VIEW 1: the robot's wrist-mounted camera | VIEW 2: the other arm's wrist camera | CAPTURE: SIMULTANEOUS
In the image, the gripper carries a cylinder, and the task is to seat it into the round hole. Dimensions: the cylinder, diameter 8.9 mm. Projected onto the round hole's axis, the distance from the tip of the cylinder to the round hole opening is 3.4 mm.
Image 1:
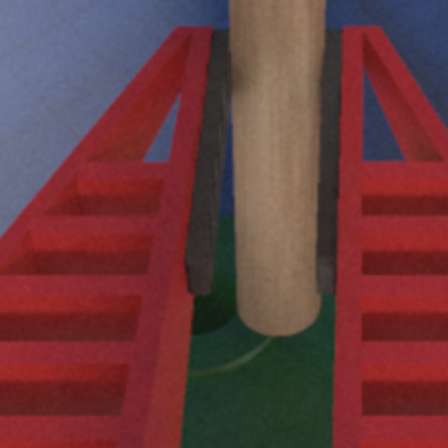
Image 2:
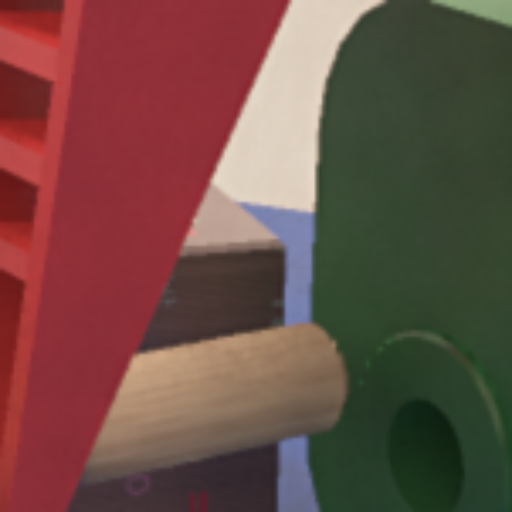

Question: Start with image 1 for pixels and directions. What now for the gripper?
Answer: Shift the cylinder 9.1 mm left and 5.7 mm to the far side. Then push it straight in.
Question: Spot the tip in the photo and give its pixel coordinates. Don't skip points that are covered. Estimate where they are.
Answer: [279, 312]
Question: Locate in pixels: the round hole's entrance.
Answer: [195, 301]
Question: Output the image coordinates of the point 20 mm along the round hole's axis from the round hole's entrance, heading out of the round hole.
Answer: [187, 164]
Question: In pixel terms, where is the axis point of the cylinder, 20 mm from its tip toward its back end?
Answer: [278, 172]
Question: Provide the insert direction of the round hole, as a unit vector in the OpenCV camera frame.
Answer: [-0.02, 0.85, 0.52]
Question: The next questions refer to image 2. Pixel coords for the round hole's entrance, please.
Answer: [425, 459]
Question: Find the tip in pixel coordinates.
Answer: [324, 375]
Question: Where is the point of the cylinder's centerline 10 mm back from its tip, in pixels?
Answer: [224, 396]
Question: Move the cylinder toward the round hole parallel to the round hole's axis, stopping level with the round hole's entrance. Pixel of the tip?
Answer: [357, 367]
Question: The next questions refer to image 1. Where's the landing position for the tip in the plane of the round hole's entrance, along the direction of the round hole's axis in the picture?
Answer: [279, 334]
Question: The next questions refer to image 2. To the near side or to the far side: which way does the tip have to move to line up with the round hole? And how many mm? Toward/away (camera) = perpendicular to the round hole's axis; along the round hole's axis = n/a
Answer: Near side, 6.6 mm
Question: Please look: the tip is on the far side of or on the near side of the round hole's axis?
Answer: Far side
